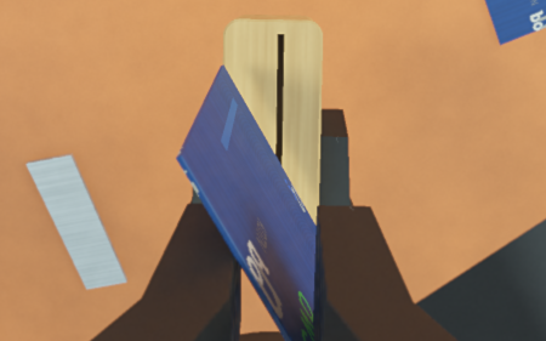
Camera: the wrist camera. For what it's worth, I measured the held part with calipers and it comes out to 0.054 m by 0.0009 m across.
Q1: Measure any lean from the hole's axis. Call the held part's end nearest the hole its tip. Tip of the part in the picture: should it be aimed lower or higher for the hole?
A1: lower

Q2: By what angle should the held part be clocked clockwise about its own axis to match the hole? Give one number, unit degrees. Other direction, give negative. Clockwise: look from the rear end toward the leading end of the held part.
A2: 30

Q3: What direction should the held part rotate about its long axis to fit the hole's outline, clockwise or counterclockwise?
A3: clockwise

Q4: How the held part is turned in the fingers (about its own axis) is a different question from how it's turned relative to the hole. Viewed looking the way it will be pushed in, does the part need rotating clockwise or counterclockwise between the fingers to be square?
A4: clockwise

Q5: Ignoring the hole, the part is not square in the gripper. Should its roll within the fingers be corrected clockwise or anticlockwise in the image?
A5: Clockwise

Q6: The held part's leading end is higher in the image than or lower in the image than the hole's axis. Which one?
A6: lower

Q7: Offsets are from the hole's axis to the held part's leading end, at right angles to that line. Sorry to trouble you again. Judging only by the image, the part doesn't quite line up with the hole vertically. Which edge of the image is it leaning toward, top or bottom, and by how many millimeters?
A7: Bottom, 3.3 mm

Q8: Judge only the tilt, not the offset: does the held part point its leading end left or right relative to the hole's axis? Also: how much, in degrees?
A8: left, 1 deg

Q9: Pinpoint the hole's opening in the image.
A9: (279, 138)

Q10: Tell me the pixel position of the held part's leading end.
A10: (275, 157)

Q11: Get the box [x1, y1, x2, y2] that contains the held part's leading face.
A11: [223, 69, 324, 242]

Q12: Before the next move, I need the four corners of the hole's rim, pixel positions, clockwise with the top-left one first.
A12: (277, 36), (284, 36), (280, 237), (274, 237)

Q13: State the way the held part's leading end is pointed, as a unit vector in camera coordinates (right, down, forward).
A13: [-0.03, -0.17, 0.99]

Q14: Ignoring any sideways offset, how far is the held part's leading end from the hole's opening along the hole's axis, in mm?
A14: Can't tell exactly when looking along the axis: about 0 to 14 mm. A look from the side would settle it.

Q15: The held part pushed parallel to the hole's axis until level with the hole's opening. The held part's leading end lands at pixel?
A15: (275, 150)

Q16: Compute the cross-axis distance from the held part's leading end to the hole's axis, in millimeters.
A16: 3.4 mm
